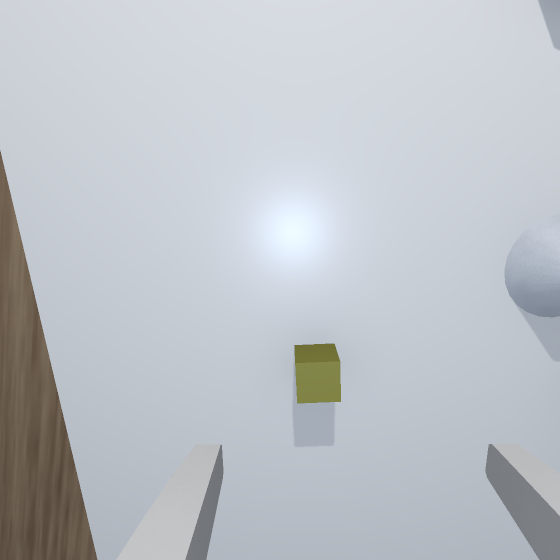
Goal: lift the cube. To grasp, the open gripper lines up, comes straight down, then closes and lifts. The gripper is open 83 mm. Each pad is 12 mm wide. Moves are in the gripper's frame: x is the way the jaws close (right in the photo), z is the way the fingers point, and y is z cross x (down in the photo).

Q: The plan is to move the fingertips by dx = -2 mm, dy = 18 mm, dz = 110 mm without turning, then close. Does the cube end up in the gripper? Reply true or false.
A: true

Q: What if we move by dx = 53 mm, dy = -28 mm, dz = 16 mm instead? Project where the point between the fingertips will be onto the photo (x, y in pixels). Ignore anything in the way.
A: (505, 353)

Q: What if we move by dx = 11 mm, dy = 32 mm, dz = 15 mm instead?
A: (372, 503)
